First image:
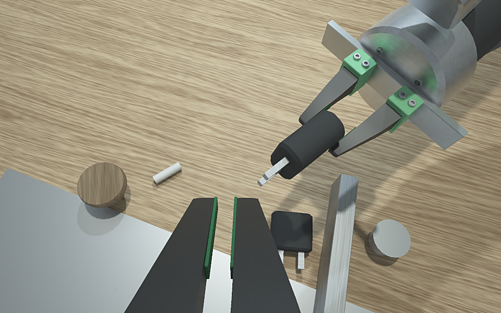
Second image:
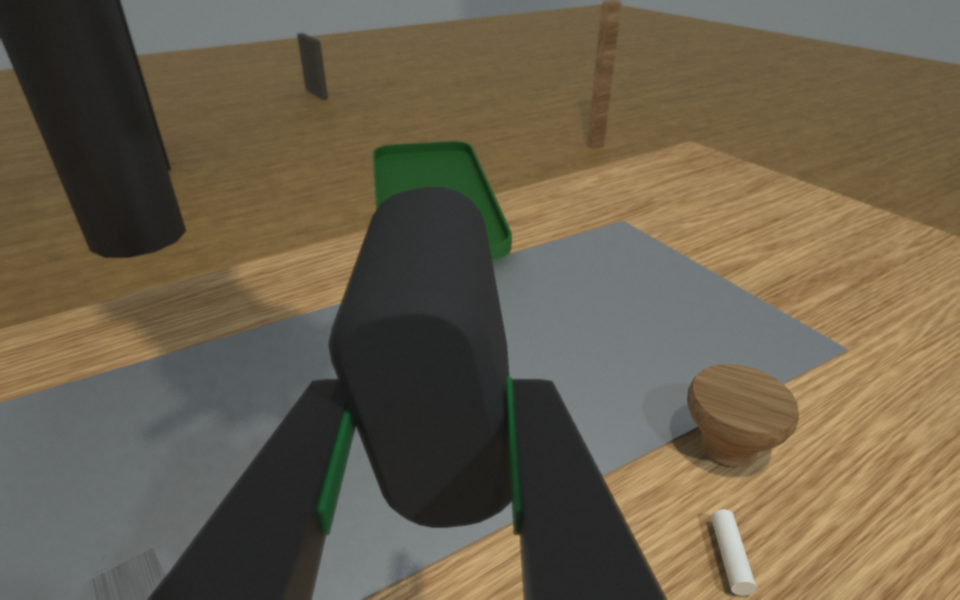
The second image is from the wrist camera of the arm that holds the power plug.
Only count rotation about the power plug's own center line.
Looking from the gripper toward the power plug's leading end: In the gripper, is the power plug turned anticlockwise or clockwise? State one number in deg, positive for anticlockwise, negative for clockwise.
10

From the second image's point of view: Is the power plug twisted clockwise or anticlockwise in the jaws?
Anticlockwise

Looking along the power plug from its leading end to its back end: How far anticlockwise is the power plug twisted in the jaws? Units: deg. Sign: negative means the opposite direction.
-10

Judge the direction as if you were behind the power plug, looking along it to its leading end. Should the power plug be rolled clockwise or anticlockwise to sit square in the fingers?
Clockwise
